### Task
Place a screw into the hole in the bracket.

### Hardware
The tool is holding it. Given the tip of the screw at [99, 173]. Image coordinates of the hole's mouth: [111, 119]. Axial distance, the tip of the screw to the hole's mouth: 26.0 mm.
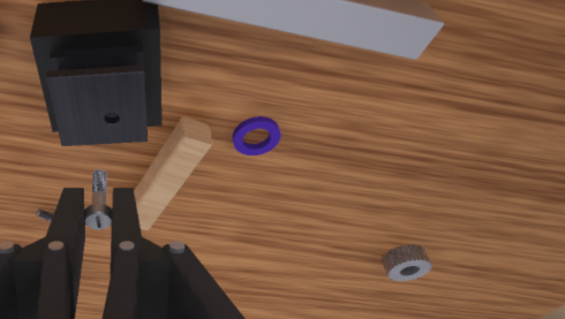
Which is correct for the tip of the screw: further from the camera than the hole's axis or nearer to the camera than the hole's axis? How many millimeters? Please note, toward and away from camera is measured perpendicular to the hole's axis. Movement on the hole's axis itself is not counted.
8 mm further
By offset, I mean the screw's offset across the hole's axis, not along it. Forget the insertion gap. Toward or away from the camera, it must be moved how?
Toward the camera
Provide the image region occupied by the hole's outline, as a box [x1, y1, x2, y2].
[104, 113, 118, 124]
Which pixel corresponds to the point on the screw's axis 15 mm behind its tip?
[98, 200]
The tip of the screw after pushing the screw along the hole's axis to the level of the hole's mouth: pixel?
[101, 132]
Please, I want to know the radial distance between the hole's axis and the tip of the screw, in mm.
10
